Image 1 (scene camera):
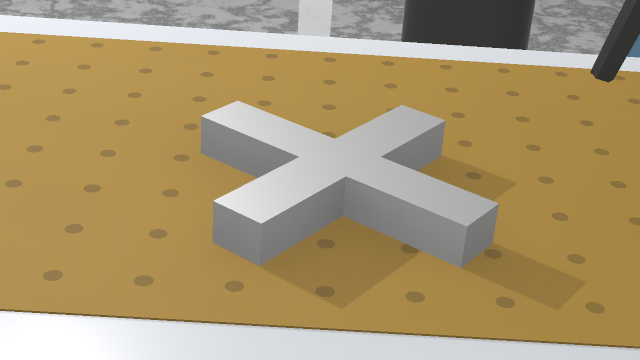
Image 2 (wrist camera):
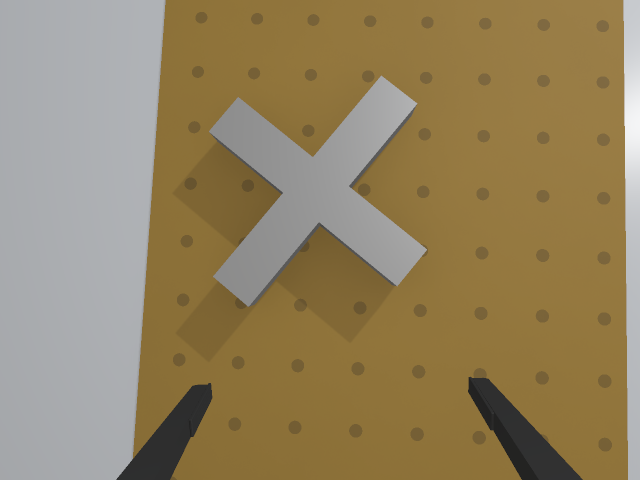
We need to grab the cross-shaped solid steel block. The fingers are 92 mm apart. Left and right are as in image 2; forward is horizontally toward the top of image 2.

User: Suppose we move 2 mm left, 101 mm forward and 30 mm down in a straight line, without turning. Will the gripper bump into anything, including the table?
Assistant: No
